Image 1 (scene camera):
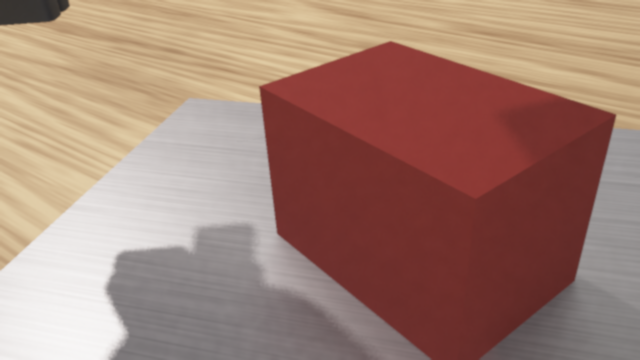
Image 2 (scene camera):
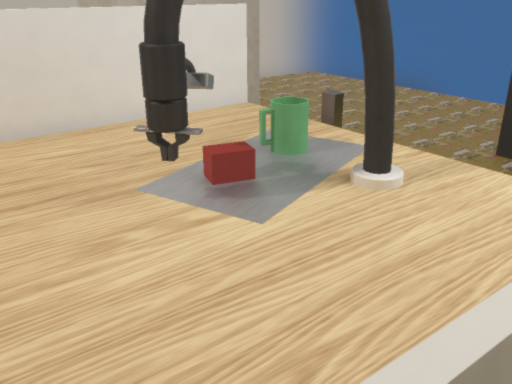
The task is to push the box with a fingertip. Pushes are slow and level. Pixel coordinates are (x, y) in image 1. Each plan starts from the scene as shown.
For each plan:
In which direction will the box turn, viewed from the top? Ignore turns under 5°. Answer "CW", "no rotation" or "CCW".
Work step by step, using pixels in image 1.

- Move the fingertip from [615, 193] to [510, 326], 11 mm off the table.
Center of mass: [418, 184]
Looking along the push, its line passes 41 mm left of the center of mass.
Pushing on the left turns it clockwise.
Answer: CW

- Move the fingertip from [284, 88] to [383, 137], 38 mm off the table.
Center of mass: [418, 184]
The line of the push goes through the center of mass.
That leaves almost no lever to turn it.
Answer: no rotation
